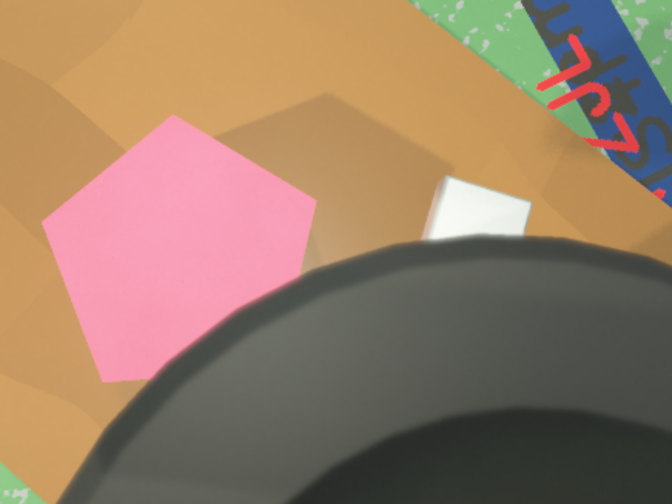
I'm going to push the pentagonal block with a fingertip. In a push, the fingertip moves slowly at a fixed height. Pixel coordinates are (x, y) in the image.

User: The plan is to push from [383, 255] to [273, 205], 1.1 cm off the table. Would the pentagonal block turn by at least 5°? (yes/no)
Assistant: yes
